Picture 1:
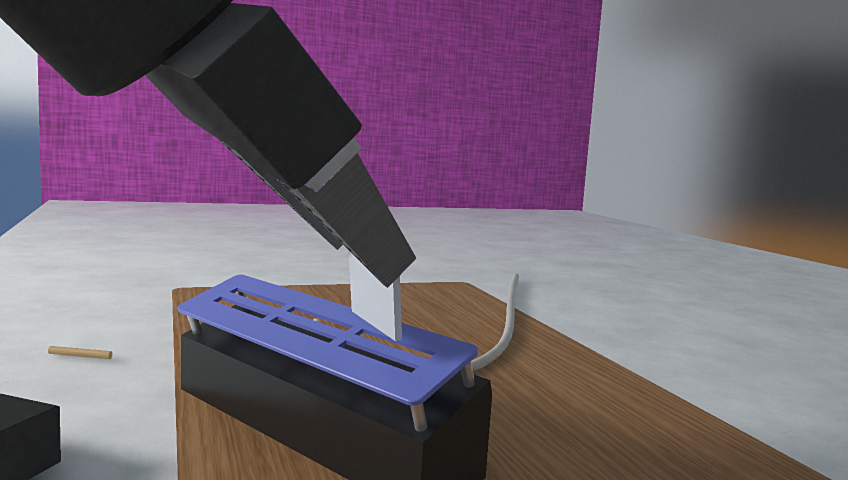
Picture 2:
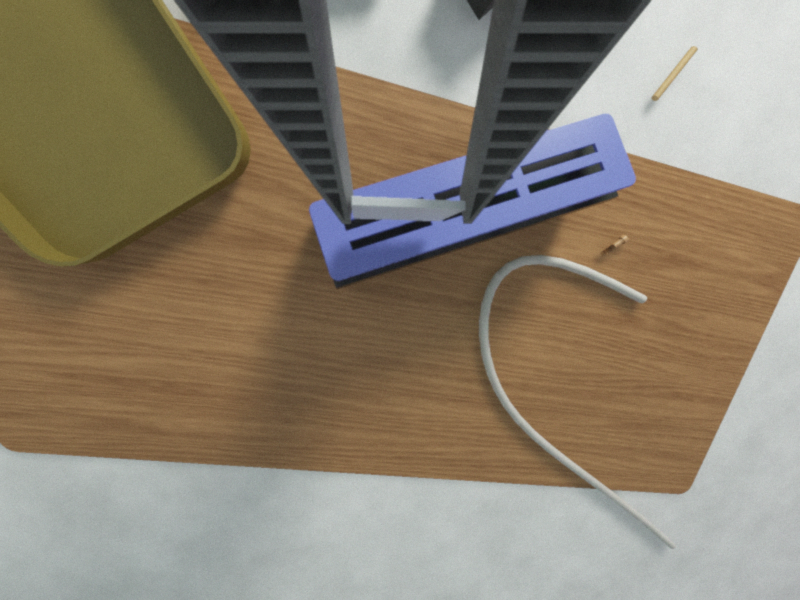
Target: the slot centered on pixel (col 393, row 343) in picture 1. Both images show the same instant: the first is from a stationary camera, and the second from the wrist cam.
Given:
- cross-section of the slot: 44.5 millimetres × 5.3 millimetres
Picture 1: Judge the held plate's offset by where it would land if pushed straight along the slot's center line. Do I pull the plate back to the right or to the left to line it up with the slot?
right
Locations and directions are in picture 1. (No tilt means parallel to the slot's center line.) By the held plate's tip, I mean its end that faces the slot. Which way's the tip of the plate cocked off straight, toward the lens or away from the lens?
Toward
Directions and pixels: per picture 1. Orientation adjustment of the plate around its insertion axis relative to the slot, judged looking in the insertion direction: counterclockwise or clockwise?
counterclockwise
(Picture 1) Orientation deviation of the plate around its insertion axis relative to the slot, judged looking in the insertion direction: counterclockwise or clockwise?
clockwise
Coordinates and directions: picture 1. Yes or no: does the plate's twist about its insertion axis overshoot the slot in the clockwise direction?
Yes
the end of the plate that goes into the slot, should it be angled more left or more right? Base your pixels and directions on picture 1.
right
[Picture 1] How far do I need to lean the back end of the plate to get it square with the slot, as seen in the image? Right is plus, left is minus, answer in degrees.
-9°
